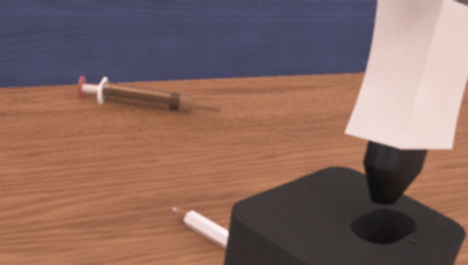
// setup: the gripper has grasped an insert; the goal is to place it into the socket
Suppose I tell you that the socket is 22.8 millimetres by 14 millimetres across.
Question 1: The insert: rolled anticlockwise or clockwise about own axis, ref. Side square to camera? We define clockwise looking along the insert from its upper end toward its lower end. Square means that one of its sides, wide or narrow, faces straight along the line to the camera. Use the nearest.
clockwise
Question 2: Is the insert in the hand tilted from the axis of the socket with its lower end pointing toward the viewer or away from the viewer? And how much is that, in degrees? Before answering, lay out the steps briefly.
If it were straight, the insert would be seen about 64° from end-on
It's seen about 79° from end-on
Its upper end leans 79 - 64 = 15° away from the viewer, so its lower end points toward the viewer
Answer: 15° toward
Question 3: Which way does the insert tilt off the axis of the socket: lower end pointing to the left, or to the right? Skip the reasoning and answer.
right
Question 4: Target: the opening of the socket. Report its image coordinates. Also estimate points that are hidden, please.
(383, 225)
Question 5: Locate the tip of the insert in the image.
(382, 202)
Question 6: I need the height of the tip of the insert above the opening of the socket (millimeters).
6.4
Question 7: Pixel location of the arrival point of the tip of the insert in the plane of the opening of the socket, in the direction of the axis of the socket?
(376, 222)
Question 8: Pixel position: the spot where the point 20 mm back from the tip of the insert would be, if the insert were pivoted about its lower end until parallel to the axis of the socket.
(404, 134)
